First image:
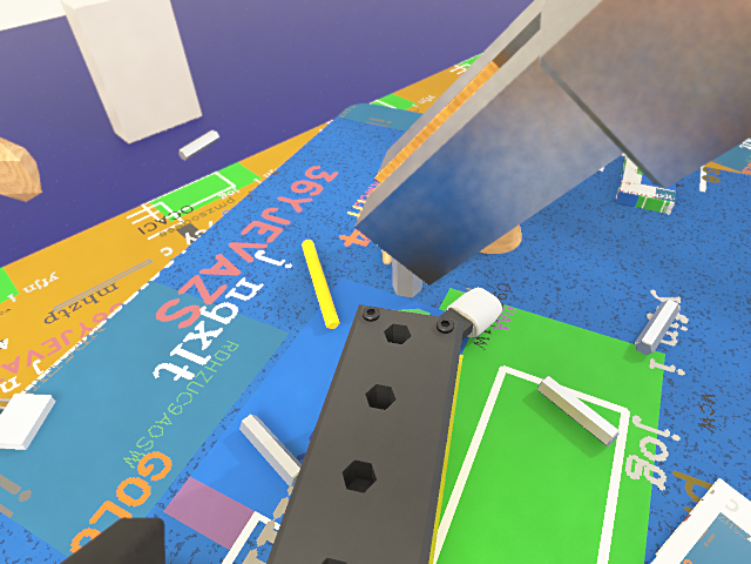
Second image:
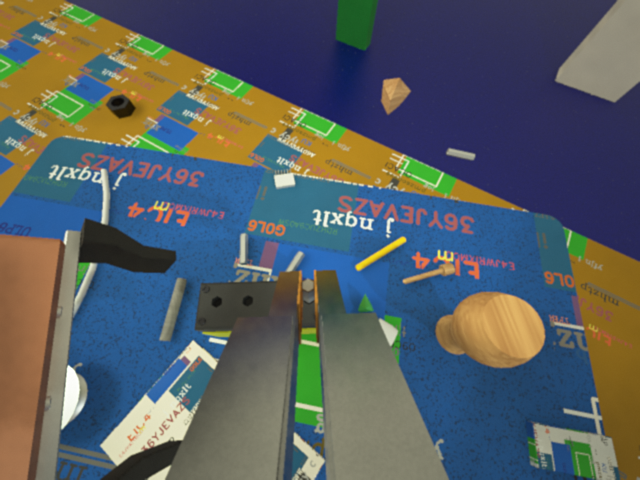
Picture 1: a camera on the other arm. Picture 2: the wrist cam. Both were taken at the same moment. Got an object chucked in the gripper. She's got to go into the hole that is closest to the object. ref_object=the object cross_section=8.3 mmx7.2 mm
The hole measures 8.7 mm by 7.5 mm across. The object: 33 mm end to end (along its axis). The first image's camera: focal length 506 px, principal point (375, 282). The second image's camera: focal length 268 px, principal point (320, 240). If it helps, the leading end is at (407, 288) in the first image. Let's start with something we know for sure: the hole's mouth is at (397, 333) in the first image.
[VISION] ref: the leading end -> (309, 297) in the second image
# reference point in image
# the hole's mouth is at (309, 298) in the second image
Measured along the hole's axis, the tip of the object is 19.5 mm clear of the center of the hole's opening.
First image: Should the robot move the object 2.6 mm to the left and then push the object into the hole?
Yes. It's already straight, so go ahead.

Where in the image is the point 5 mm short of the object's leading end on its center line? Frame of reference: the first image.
(407, 275)

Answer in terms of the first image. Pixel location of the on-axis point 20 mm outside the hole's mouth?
(397, 286)

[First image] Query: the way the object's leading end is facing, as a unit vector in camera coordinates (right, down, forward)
[0.03, 0.72, 0.69]

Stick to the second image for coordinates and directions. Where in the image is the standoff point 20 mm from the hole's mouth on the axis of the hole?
(308, 293)

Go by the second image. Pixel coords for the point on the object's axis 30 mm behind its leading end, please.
(308, 286)

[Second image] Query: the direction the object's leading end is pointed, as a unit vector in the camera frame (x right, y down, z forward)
[-0.02, 0.40, 0.92]

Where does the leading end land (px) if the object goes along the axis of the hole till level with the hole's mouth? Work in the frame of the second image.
(309, 302)

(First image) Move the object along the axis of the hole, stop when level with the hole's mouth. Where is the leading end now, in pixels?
(406, 334)
